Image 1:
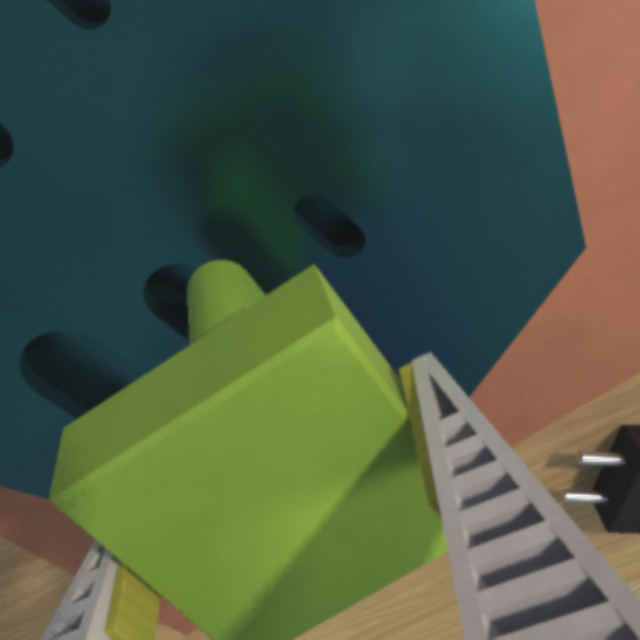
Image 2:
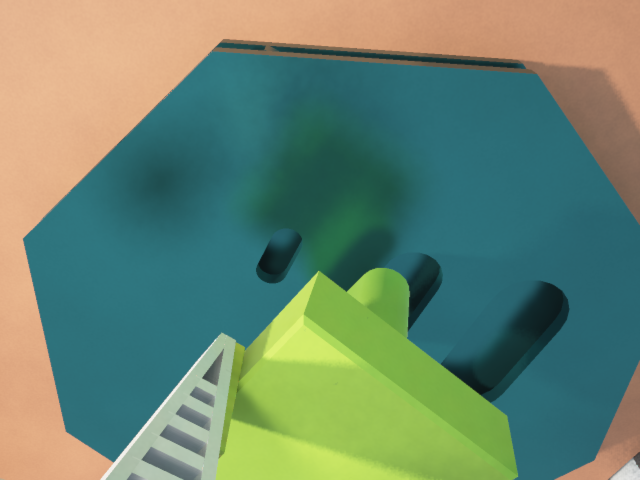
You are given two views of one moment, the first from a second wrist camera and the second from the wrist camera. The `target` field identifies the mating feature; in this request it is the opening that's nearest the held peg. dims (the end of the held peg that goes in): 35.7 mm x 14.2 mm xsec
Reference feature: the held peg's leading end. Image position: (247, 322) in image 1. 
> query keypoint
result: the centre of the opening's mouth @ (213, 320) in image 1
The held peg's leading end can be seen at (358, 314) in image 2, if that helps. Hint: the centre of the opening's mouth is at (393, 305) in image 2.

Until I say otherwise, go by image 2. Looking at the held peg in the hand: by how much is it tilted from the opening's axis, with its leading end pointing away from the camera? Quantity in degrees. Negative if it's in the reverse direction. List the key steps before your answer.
Leading end at (358, 314)
50 mm back along its center line: (332, 446)
If it were straight, that would be at (370, 462)
The difference has a component of 16.4 px toward the camera
At about 3.35 px/mm, that's 16.4 / 3.35 = 4.9 mm
Its back end leans asin(4.9 / 50) = 6° that way, so its leading end points away from the camera
=> 6
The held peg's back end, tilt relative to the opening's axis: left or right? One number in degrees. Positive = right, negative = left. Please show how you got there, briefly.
Leading end at (358, 314)
50 mm back along its center line: (332, 446)
If it were straight, that would be at (370, 462)
The difference has a component of 34.8 px left
At about 4.86 px/mm, that's 34.8 / 4.86 = 7.2 mm
Its back end leans asin(7.2 / 50) = 8° that way, so its leading end points right
=> -8
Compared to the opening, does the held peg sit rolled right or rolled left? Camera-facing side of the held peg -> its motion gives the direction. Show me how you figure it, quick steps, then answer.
Across its leading end, its midline runs from (339, 299) to (377, 329)
Matched to the opening, that would run from (336, 303) to (380, 326)
So it's rolled about 11° right
=> Right
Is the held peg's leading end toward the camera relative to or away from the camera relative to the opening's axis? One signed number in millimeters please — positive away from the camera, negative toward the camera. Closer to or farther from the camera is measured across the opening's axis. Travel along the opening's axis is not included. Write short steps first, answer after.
Image 2: leading end at (358, 314), opening at (393, 305)
Image 1: leading end at (247, 322), opening at (213, 320)
Let g be the gap along the axis, d the offset away from image 2's camera, and s the offset to the right in image 2
s ≈ -10.5 mm
In image 2 it looks 1.2 mm out along the axis: 0.6 g + 0.8 d + 0.04 s = 1.2
In image 1 it looks 7.6 mm across the axis (right is positive): -1.0 d - 0.07 s = 7.6
Solving: g = 11.9 mm, d = -6.9 mm
=> -6.9
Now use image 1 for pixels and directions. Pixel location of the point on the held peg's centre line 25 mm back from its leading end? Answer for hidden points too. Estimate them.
(260, 389)
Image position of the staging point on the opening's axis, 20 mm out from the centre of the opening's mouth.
(208, 376)
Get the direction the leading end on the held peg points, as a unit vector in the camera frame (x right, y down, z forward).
[-0.12, -0.40, 0.91]
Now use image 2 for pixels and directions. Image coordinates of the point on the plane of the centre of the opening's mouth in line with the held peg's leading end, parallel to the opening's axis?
(356, 290)
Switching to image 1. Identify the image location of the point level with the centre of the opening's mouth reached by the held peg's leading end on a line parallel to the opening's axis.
(248, 290)
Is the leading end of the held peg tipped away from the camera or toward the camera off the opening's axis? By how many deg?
8° away
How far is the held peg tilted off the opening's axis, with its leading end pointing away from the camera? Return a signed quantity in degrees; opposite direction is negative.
8
